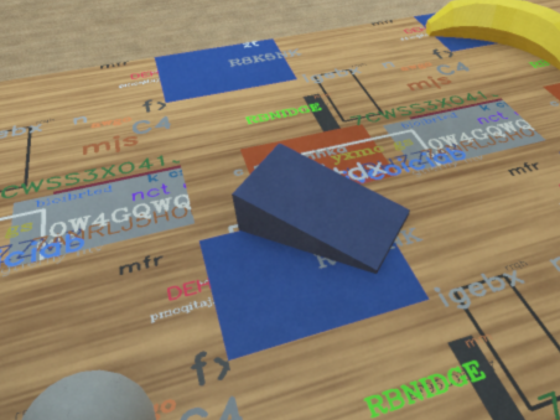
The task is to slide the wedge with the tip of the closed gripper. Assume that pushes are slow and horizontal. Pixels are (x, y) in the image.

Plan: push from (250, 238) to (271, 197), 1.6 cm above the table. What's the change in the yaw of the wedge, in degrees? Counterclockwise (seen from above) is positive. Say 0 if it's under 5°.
-20
